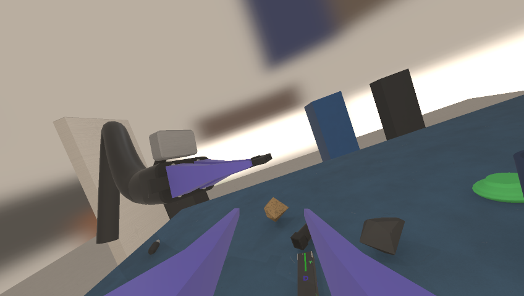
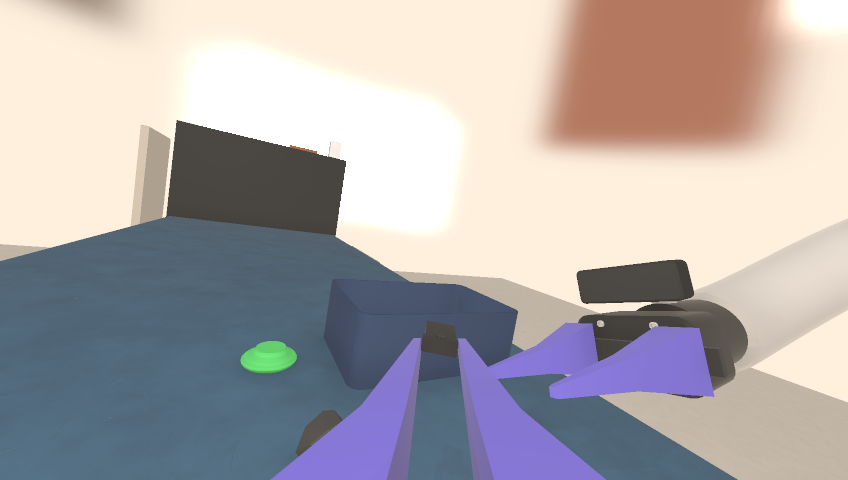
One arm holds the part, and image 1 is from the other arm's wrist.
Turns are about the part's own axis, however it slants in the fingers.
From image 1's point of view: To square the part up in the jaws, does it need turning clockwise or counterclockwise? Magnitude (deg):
clockwise, 11°
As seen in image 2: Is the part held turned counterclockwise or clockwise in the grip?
clockwise
